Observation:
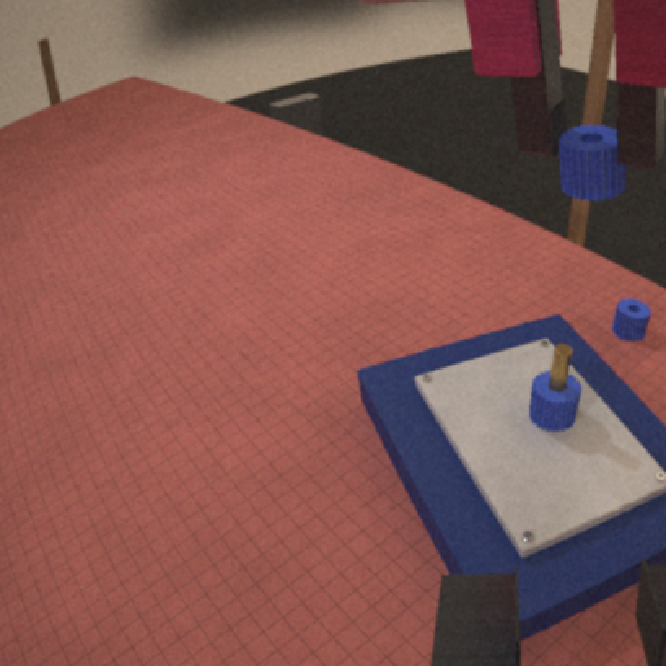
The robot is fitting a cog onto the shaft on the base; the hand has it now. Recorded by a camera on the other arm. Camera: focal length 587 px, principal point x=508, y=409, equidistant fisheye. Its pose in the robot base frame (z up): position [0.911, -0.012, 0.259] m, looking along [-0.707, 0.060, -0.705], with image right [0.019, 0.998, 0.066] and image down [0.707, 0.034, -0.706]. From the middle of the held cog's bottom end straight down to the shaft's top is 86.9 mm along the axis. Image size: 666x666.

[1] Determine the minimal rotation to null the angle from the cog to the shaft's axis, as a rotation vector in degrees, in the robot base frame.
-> [-10, -5, 0]
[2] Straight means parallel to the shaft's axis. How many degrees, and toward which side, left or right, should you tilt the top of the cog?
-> 8.9 degrees, right
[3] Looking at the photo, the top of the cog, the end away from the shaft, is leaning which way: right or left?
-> left
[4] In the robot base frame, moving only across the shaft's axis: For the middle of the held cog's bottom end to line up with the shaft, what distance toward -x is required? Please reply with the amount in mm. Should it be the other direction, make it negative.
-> 0.9
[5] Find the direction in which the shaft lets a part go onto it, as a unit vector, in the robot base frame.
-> [0.00, 0.00, -1.00]
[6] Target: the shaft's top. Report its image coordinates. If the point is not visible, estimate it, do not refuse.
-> x=563, y=348
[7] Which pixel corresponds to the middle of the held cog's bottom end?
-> x=593, y=185
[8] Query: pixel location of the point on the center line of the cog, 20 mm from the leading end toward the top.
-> x=591, y=141
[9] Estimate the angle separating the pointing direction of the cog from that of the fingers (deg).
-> 0.0°
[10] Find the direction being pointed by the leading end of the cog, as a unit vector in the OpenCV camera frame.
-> [0.11, 0.63, 0.77]
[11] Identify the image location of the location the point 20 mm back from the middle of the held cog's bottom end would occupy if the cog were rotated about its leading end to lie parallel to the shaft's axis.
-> x=600, y=140
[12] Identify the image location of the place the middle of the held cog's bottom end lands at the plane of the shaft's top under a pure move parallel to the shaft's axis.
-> x=566, y=349
